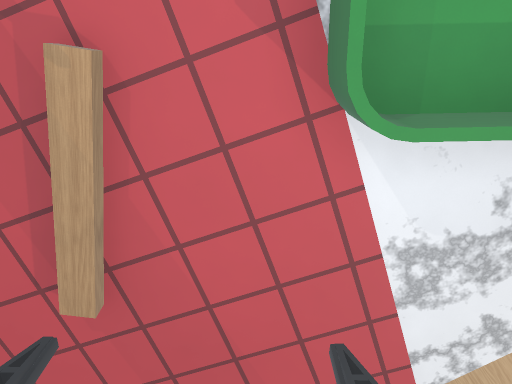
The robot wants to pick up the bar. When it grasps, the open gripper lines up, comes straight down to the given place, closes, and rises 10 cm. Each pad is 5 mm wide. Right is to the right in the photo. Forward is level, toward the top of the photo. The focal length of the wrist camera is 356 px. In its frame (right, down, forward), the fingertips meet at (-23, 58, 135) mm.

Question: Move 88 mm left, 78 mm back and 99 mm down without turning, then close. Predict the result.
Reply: The fingers miss it, and close on air.

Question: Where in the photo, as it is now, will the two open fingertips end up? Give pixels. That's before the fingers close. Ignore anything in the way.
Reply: (26, 322) and (170, 325)

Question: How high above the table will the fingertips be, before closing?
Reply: 4 mm
